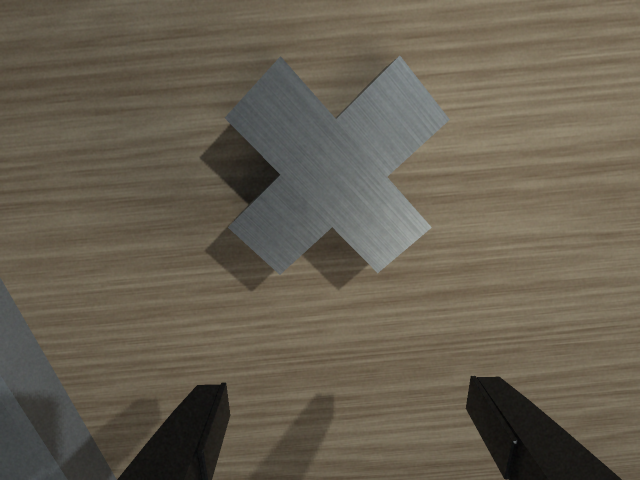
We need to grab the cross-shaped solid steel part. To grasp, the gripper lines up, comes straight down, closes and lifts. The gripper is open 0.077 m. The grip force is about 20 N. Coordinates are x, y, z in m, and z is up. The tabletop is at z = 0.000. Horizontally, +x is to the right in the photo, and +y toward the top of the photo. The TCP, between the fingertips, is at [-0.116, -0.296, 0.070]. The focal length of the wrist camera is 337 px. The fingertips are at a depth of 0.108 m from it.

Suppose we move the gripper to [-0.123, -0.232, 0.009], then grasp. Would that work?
Yes

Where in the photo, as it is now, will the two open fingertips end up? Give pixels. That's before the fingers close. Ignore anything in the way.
[233, 171] and [410, 168]

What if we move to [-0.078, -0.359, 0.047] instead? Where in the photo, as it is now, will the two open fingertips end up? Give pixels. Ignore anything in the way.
[340, 470] and [510, 464]

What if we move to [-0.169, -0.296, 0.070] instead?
[61, 401] and [304, 394]
